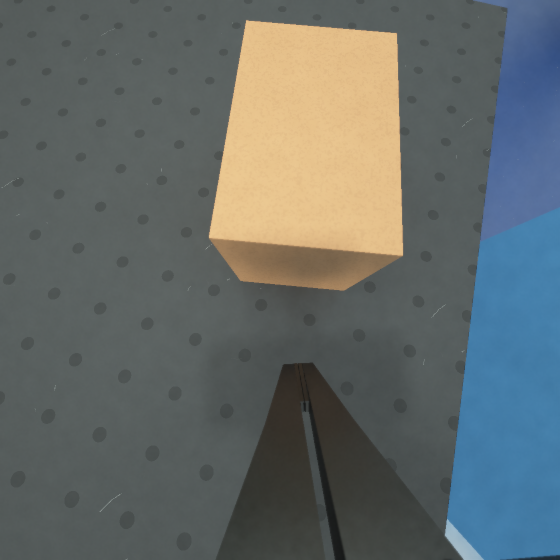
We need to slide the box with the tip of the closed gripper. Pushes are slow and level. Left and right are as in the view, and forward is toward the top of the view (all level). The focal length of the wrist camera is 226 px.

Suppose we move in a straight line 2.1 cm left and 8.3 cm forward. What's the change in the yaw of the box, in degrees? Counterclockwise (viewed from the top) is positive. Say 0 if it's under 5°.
-11
